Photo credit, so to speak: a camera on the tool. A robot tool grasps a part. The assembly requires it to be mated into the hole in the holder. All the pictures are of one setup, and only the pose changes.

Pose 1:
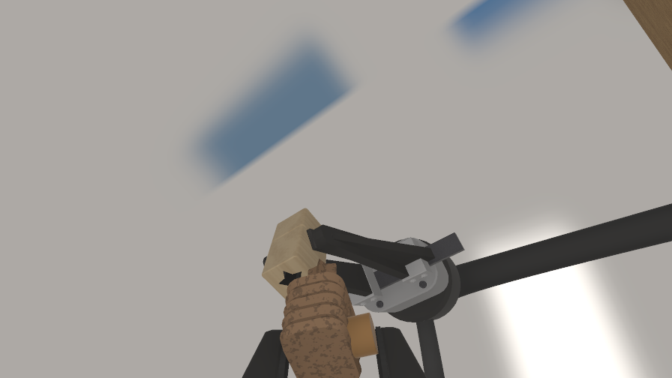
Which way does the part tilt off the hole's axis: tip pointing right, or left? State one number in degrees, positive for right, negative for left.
-3

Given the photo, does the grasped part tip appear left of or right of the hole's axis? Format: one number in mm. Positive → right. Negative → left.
+10.9
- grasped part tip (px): (323, 269)
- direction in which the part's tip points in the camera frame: [-0.02, -0.44, 0.90]

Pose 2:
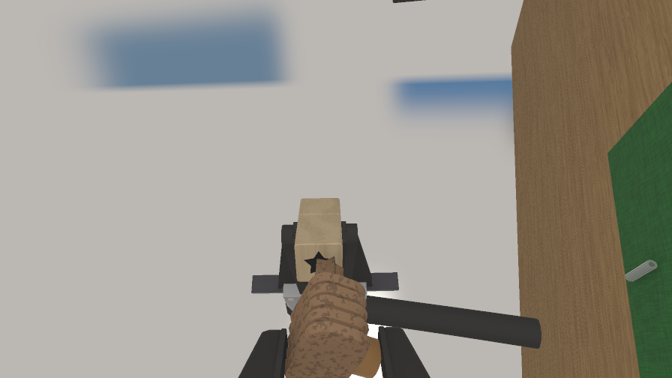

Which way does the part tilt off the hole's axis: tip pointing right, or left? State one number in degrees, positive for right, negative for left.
+1

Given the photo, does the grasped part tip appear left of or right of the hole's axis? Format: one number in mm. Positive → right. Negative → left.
+3.4
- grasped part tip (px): (328, 266)
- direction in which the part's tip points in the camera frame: [0.00, -0.49, 0.87]

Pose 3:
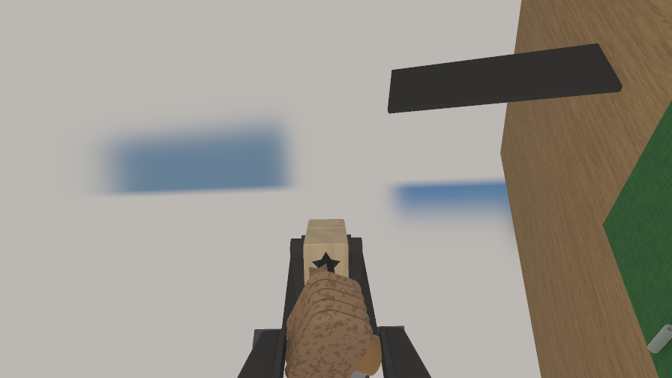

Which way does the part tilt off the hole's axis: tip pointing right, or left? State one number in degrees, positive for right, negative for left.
-5

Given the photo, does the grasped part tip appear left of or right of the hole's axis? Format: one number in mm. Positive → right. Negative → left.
-2.2
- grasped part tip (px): (320, 274)
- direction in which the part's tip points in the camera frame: [-0.10, -0.36, 0.93]

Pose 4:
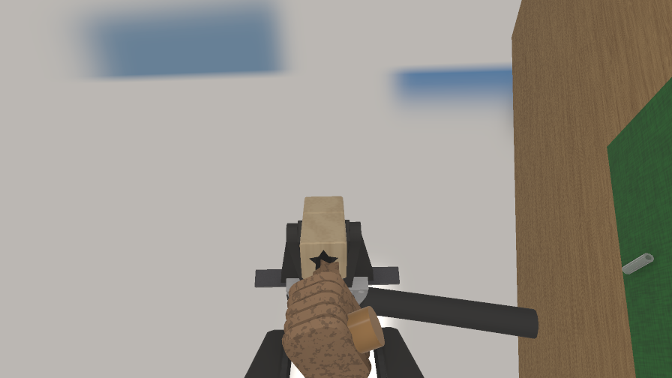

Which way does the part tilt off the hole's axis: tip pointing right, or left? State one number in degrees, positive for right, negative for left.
0

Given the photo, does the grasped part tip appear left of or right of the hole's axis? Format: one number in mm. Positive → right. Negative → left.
+1.5
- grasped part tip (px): (327, 269)
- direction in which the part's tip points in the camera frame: [-0.02, -0.44, 0.90]

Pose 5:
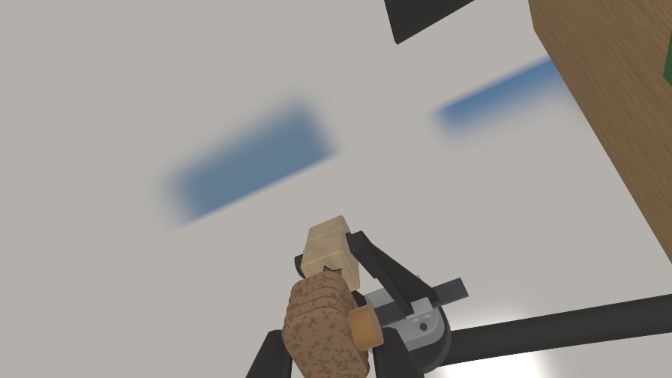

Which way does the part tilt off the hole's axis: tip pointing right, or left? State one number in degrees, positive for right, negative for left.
-1

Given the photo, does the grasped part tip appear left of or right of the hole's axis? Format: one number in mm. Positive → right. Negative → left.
0.0
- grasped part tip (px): (330, 278)
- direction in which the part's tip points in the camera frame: [0.01, -0.31, 0.95]

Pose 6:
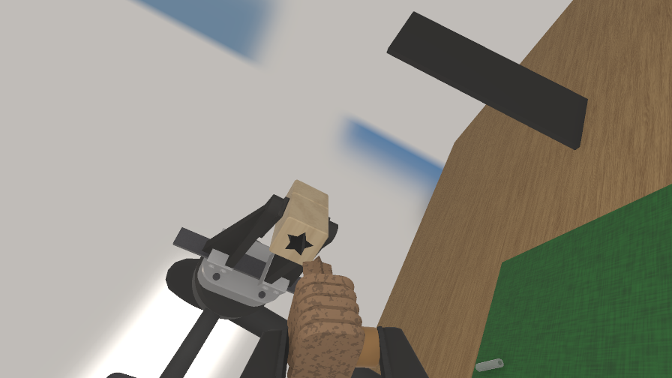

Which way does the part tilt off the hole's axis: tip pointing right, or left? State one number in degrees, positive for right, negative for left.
-6

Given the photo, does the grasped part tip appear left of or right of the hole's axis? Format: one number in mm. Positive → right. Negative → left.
+7.3
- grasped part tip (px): (315, 266)
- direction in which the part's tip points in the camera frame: [-0.12, -0.49, 0.86]

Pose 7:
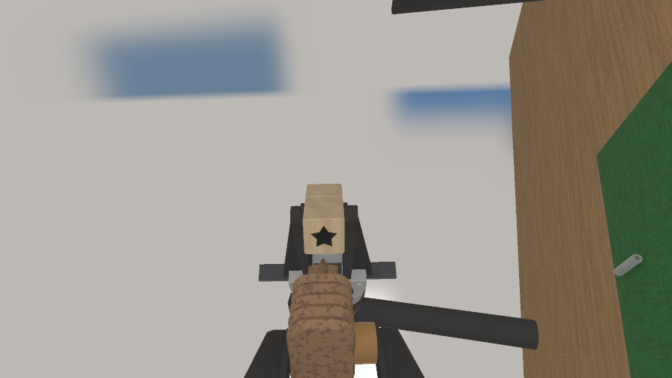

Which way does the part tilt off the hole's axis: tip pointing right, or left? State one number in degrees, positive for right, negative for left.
0

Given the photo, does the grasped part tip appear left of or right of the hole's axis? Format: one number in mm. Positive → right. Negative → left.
-0.1
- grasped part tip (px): (323, 269)
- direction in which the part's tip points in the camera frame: [-0.02, -0.45, 0.89]

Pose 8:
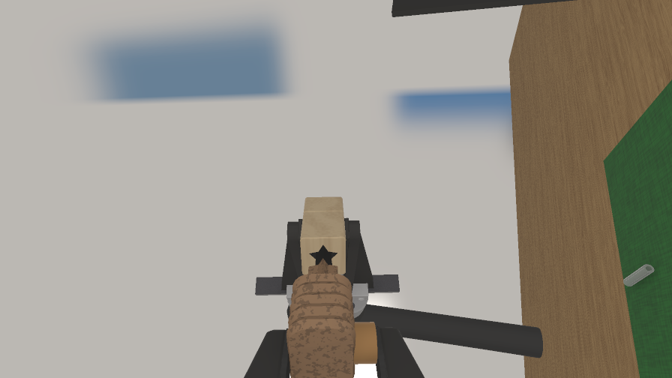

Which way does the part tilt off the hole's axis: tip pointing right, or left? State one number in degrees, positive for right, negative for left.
0

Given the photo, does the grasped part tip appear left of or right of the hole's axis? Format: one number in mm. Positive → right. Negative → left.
0.0
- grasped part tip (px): (323, 269)
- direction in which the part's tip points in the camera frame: [-0.02, -0.44, 0.90]
